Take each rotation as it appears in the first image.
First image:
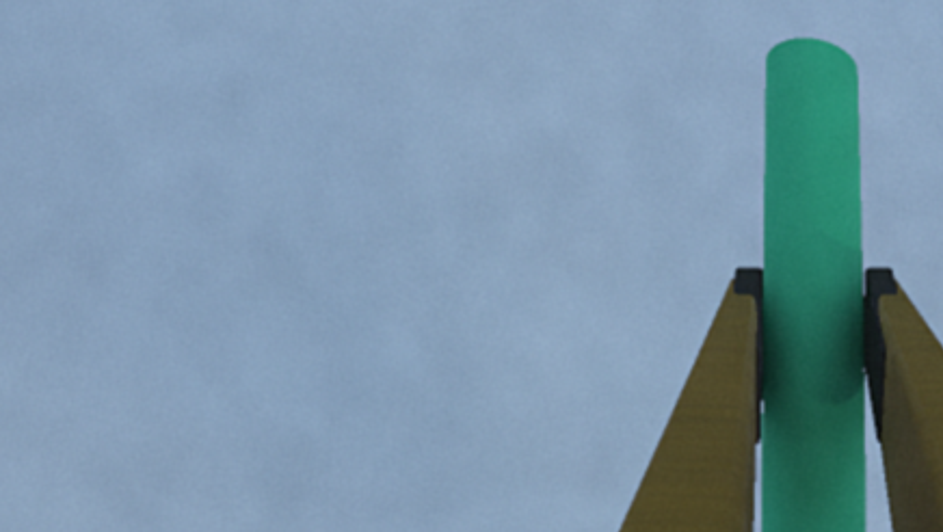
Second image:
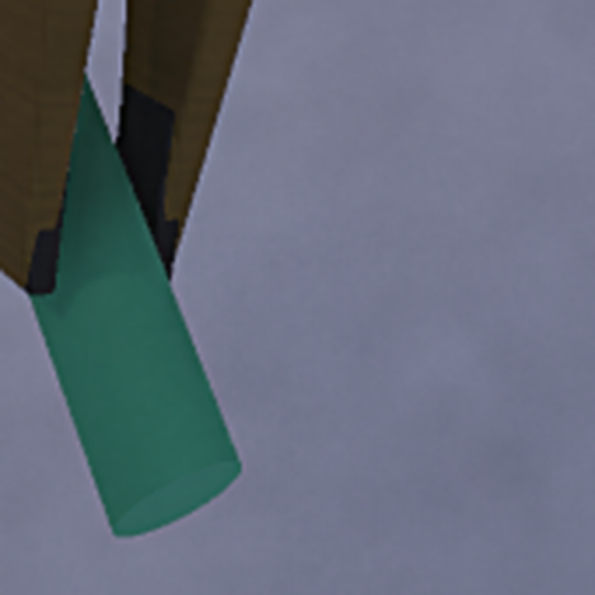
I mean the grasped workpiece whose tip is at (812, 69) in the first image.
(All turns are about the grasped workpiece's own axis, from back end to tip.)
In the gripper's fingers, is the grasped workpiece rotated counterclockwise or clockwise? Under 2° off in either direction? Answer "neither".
Counterclockwise
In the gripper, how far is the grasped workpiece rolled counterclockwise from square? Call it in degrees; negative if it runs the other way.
13
